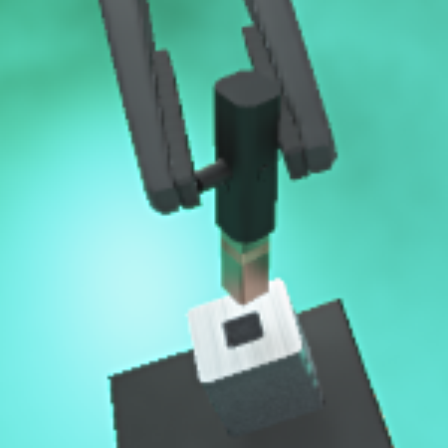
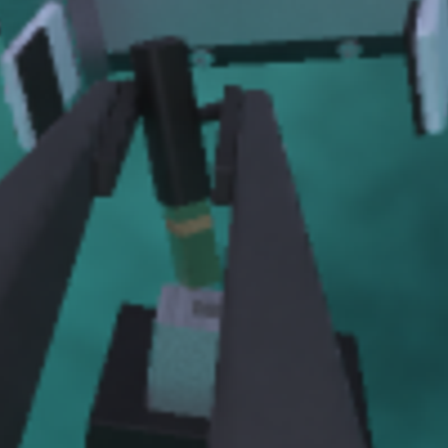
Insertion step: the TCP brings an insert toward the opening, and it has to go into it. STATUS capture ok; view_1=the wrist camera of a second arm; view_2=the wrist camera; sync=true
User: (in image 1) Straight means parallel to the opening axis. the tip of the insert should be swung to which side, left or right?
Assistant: right

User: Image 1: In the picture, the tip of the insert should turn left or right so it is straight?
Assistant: right

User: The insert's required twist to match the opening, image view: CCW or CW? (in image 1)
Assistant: CW

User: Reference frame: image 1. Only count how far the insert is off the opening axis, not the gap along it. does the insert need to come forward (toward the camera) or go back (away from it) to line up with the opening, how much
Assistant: forward, 2.0 mm

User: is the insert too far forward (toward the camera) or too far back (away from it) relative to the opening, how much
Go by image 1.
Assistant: too far back, 2.0 mm

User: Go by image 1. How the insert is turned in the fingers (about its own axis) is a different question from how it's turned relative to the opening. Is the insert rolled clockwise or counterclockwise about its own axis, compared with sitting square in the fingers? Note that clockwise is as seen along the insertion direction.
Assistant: Counterclockwise

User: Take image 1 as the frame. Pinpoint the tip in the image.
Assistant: [244, 290]

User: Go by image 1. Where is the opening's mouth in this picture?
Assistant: [242, 329]

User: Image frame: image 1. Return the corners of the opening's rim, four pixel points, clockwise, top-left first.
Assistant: [221, 322], [257, 310], [264, 336], [227, 349]

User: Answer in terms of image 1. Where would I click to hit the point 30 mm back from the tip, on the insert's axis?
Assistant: [247, 100]

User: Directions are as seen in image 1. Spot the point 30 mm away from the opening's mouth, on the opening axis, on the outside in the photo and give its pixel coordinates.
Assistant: [168, 161]

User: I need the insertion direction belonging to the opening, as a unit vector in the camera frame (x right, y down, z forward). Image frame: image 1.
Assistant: [0.24, 0.76, 0.61]

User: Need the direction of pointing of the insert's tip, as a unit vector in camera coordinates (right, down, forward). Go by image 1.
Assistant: [-0.05, 0.81, 0.59]

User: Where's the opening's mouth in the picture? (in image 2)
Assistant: [211, 309]

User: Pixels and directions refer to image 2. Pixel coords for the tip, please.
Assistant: [199, 281]

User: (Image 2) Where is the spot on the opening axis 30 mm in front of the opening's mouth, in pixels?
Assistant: [242, 91]

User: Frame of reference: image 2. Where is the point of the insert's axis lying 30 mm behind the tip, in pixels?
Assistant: [159, 56]

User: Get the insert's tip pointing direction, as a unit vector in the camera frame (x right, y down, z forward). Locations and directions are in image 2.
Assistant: [0.16, 0.97, 0.20]

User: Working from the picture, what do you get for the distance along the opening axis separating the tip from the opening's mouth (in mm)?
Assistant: 4.6 mm

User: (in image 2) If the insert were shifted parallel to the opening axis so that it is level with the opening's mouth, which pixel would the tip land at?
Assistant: [194, 314]

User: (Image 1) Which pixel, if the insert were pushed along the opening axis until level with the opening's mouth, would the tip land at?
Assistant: [254, 312]

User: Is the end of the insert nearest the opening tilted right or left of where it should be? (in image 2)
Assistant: right

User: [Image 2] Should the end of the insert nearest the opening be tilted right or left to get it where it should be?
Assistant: left

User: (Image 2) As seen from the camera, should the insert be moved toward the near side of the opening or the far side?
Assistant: far
